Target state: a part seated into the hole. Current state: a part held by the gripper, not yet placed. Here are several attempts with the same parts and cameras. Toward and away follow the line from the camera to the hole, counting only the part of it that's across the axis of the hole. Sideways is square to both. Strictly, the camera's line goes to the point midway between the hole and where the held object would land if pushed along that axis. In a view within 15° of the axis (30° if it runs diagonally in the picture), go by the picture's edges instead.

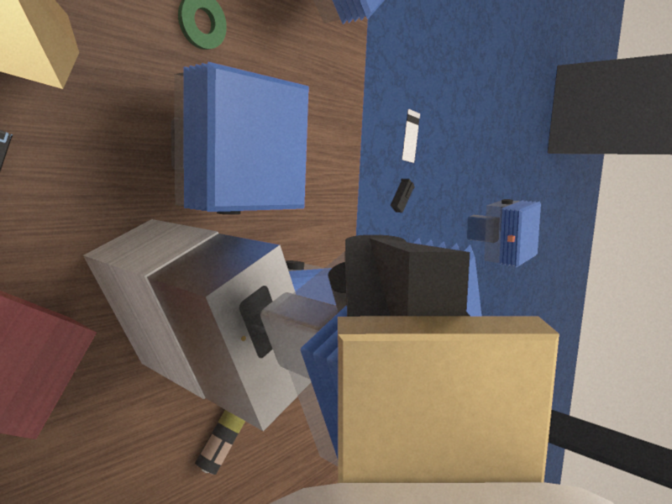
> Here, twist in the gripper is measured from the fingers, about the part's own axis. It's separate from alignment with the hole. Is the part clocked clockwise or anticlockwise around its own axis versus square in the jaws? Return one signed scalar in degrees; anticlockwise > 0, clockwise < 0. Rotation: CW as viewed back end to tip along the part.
20
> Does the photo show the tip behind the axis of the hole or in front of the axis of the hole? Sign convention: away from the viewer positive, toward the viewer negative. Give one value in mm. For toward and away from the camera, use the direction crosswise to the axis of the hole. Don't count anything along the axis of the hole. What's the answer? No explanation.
0

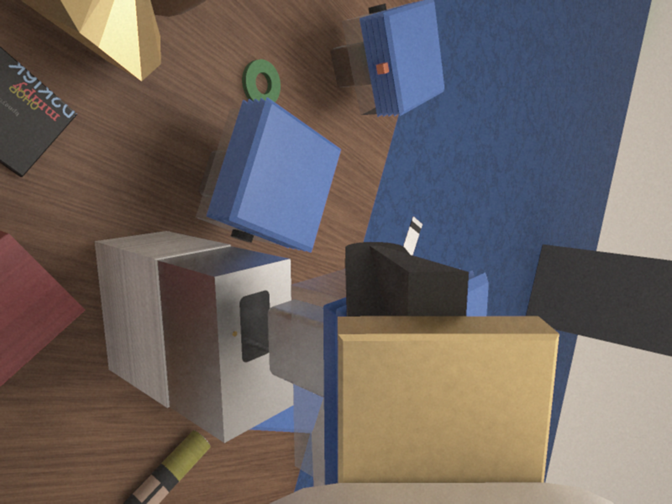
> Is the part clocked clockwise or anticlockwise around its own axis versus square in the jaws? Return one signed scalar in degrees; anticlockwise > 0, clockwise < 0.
0
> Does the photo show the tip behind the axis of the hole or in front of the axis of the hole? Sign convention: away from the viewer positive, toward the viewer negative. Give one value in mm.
0

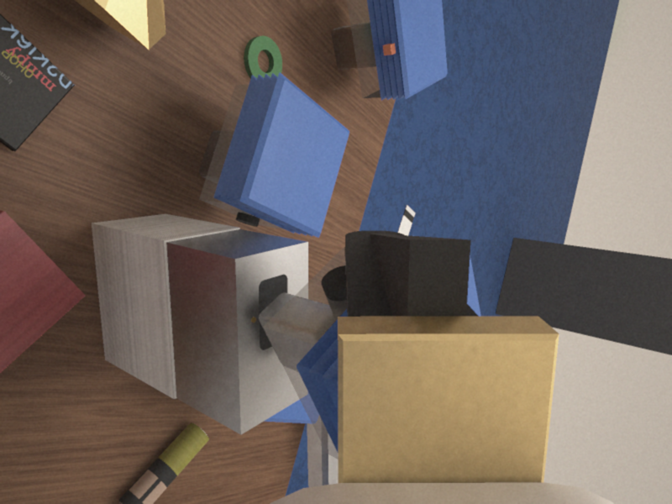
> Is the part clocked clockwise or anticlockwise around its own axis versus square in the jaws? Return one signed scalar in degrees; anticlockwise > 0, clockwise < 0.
26
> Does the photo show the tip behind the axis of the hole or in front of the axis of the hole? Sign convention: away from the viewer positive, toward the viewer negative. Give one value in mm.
3

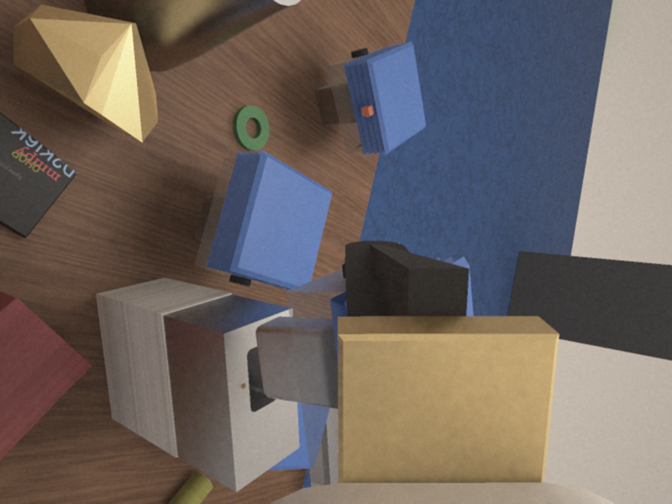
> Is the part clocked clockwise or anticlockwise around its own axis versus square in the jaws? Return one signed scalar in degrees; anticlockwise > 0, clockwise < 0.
-1
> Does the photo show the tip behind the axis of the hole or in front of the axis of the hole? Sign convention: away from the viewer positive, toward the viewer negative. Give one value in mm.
-17

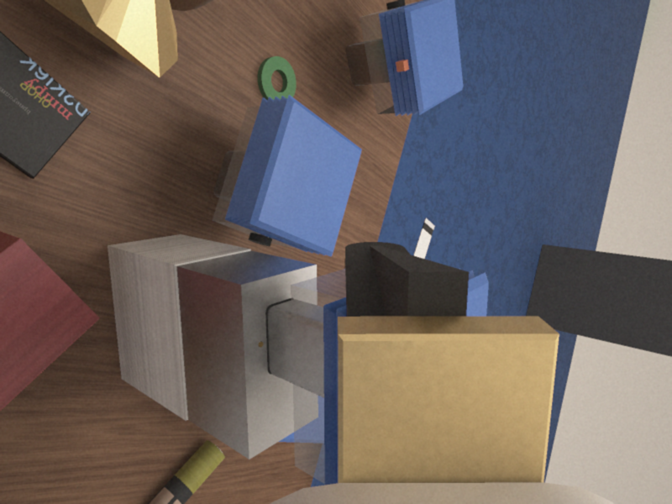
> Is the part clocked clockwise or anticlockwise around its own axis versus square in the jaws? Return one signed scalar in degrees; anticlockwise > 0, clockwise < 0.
0
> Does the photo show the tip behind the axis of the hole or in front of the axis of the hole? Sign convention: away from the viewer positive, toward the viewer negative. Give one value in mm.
0
